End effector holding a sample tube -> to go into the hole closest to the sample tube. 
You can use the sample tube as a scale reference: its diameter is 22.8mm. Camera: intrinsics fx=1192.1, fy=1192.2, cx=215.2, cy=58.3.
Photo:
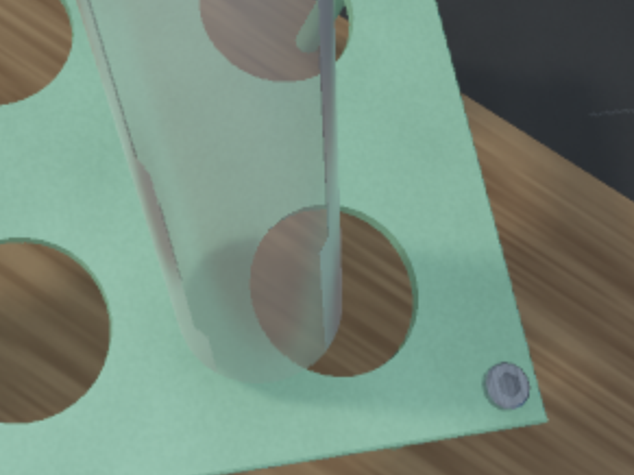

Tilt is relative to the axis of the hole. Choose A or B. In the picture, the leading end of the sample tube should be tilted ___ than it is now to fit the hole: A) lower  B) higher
B
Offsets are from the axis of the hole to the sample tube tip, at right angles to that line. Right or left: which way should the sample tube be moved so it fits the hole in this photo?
right
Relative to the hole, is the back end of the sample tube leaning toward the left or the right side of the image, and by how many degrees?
Toward the left side, 16.2 degrees
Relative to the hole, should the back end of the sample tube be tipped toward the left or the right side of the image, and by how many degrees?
Toward the right side, 16.2 degrees
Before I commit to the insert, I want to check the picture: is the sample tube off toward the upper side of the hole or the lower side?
It's off toward the lower side in the picture.
